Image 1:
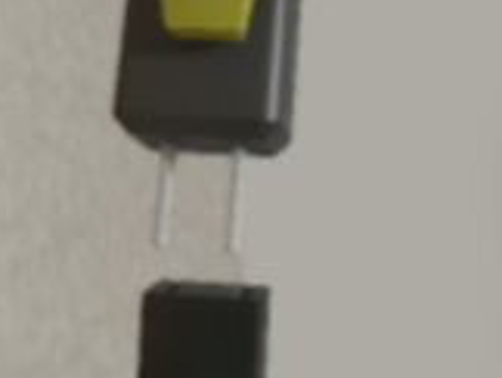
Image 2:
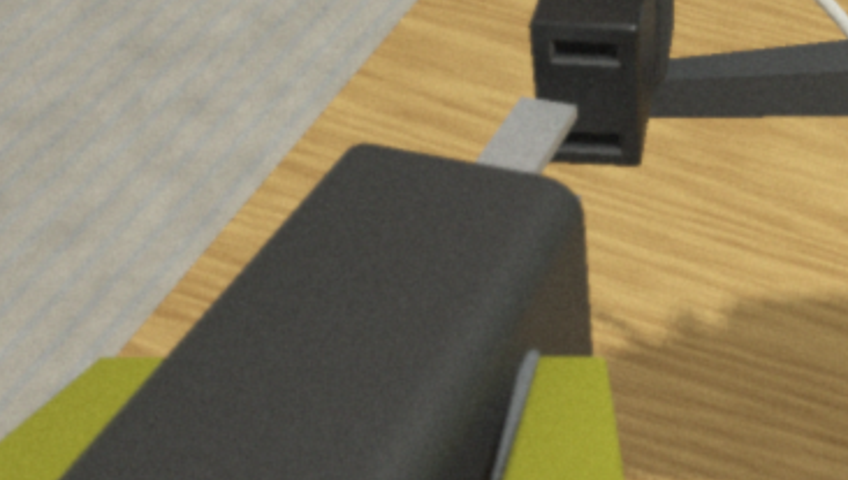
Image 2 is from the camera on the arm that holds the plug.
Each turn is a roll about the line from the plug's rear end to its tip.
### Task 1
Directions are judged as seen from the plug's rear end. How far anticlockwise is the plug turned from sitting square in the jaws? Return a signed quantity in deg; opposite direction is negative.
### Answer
-4
